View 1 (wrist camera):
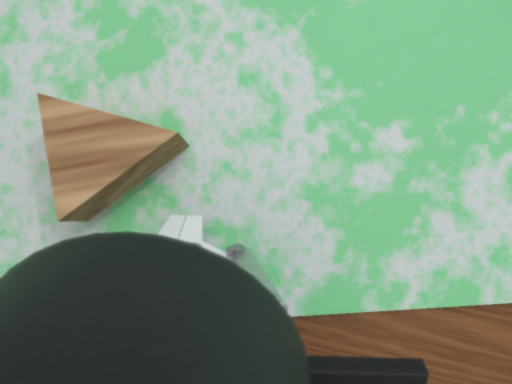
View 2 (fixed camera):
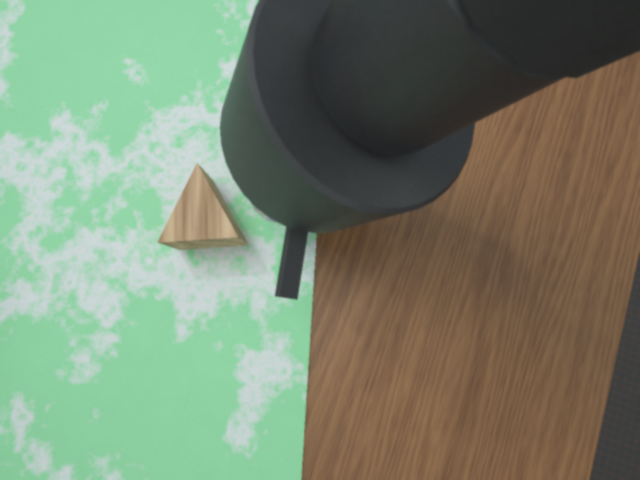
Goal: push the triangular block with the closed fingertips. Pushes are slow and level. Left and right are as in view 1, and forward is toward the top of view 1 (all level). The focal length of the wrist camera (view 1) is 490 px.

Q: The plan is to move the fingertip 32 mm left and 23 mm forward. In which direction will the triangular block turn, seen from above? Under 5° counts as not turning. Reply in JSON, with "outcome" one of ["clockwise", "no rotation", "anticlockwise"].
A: {"outcome": "clockwise"}

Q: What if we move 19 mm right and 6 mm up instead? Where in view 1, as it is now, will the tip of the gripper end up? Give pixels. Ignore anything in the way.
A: (237, 240)

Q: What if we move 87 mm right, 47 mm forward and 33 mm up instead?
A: (451, 92)

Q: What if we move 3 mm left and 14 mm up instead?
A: (171, 241)
